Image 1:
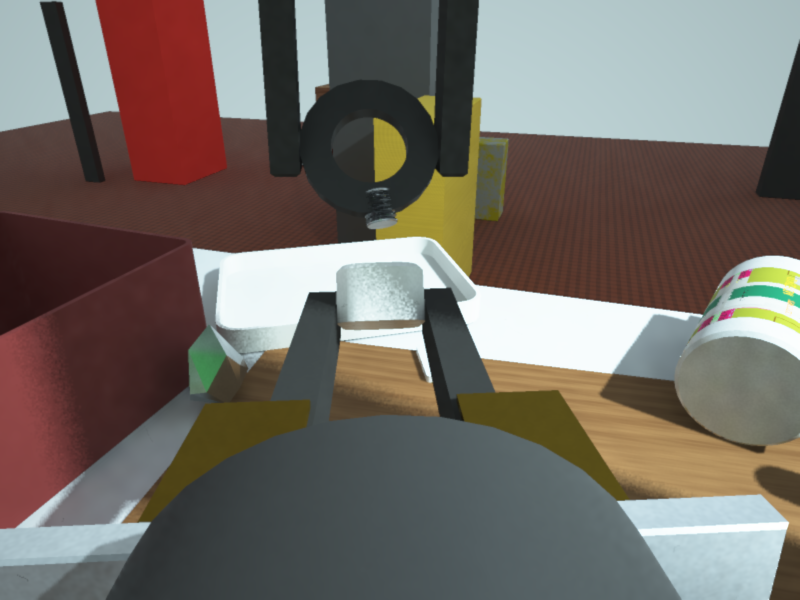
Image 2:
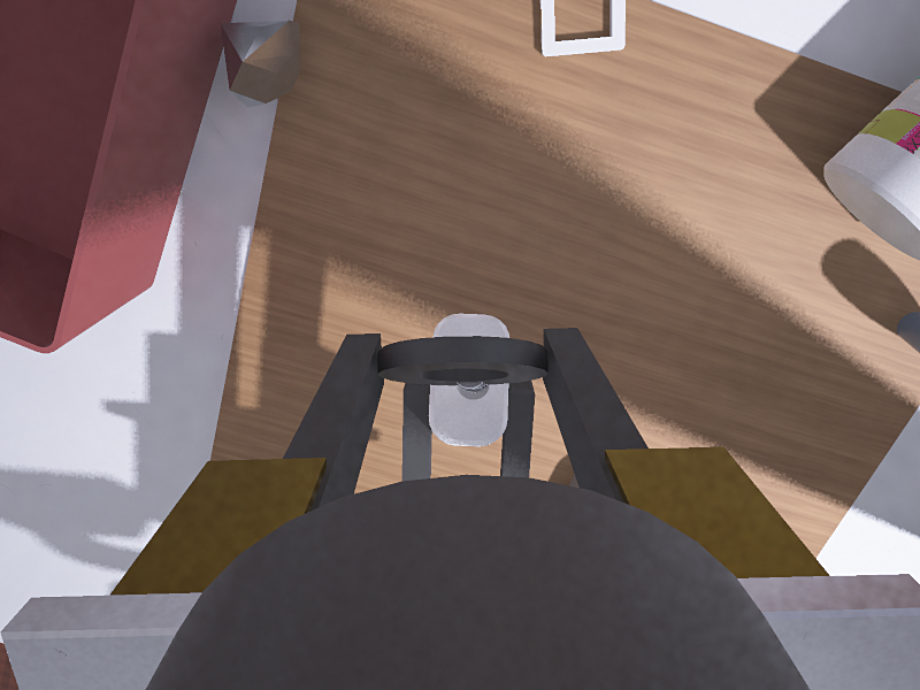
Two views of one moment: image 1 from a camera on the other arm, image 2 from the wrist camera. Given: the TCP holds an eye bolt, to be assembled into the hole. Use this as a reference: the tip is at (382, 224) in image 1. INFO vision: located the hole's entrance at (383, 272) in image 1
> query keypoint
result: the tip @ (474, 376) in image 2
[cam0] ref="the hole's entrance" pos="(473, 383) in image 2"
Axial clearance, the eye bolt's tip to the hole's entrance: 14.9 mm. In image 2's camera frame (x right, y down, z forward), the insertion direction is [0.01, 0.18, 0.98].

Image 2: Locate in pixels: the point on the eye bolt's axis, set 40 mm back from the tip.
(453, 353)

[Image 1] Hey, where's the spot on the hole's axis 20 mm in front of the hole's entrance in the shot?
(381, 208)

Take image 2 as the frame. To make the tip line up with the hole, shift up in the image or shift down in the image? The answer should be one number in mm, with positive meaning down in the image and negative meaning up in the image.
0.2

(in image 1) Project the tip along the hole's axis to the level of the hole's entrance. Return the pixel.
(383, 272)

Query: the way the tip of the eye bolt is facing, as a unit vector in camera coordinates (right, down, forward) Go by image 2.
[0.14, 0.18, 0.97]

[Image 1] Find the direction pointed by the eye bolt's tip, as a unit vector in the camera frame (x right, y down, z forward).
[0.17, 0.98, -0.10]

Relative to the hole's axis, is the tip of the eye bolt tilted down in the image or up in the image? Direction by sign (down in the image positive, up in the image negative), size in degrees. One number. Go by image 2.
0

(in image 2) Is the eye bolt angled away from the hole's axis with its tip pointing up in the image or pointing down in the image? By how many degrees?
0 degrees

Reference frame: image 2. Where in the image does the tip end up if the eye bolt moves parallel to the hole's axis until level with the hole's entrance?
(473, 382)

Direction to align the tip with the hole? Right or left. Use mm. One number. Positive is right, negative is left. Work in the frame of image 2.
-0.1

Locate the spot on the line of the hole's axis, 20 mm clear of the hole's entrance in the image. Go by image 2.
(474, 374)

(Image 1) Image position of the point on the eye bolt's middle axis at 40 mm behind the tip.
(361, 102)

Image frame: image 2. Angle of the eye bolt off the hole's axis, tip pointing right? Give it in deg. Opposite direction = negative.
8

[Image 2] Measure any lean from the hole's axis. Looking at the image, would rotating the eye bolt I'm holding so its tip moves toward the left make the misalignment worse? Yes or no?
No

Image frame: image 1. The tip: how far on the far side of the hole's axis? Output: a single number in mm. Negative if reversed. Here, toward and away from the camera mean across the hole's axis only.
0.2
